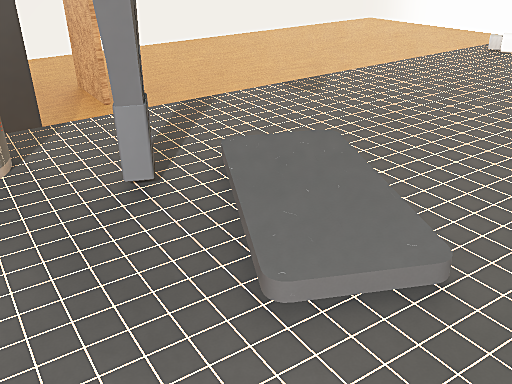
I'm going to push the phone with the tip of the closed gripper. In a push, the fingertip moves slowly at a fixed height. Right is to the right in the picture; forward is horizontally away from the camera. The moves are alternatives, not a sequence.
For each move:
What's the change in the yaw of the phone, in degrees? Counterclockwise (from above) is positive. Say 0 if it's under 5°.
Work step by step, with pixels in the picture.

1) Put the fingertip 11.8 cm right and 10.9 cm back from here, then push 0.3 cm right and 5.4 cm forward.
Center of mass: (310, 191)
Path: (467, 314) to (423, 223)
Looking along the push, its line passes 4.3 cm right of the center of mass.
Pushing on the right turns it counterclockwise.
Answer: 16

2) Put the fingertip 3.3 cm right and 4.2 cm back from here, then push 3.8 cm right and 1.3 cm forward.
Center of mass: (310, 191)
Path: (199, 212) to (290, 196)
Looking along the push, its line passes 0.1 cm right of the center of mass.
That leaves almost no lever to turn it.
Answer: 0
